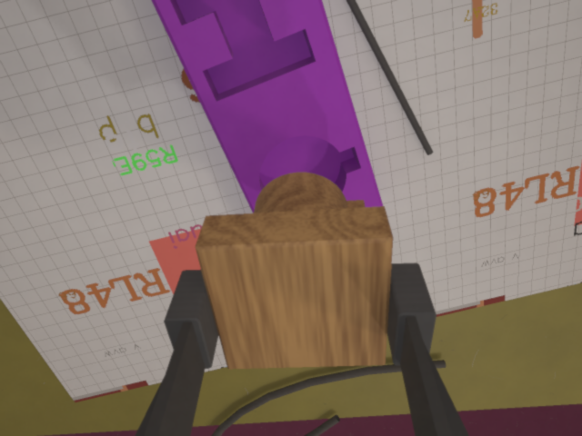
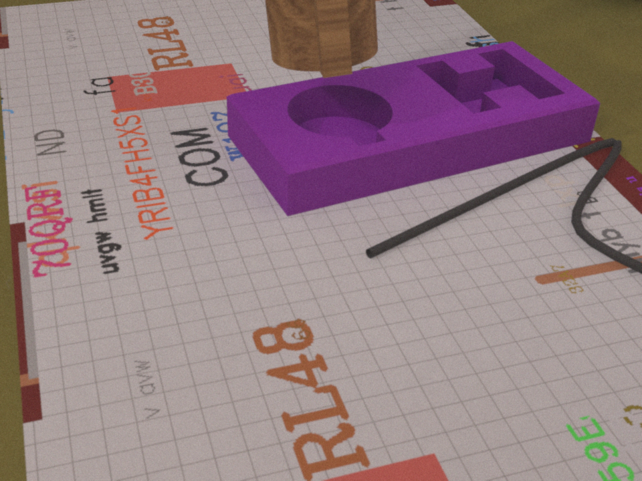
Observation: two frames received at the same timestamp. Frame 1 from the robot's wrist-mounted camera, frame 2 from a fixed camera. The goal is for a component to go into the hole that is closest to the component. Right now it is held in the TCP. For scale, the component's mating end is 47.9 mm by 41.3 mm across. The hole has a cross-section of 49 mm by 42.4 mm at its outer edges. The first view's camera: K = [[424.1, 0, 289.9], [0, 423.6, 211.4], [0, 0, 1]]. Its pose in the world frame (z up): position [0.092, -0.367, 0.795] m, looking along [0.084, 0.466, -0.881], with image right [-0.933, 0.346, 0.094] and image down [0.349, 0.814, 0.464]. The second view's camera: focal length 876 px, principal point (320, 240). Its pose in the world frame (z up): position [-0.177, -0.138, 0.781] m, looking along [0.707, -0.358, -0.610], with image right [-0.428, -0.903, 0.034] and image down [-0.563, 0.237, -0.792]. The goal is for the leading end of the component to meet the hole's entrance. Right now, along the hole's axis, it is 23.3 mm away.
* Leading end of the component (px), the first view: (301, 213)
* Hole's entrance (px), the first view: (303, 178)
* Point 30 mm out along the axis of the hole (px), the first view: (311, 206)
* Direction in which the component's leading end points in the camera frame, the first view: [0.03, -0.56, 0.83]
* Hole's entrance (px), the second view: (340, 109)
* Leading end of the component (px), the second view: (324, 52)
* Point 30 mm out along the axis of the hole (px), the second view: (343, 40)
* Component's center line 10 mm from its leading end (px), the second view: (322, 27)
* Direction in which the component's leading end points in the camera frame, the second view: [0.08, 0.85, 0.51]
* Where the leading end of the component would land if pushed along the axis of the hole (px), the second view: (322, 105)
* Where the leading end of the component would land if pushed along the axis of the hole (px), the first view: (295, 191)
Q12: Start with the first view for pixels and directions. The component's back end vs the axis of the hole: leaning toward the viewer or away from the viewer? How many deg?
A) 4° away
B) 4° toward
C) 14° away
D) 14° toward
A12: A
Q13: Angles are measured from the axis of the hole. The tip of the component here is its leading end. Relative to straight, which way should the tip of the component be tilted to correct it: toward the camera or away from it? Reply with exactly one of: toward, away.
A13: away
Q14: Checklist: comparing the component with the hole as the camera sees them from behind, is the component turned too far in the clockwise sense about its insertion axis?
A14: Yes
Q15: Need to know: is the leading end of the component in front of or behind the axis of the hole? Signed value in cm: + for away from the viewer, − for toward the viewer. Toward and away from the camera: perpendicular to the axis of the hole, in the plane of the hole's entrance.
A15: 0.6
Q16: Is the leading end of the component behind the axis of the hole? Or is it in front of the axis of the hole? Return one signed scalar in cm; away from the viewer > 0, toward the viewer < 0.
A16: 0.6
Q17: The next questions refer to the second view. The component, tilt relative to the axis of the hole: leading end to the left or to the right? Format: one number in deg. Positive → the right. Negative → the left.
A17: 7
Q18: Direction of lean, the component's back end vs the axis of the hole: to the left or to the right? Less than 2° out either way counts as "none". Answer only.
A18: Left
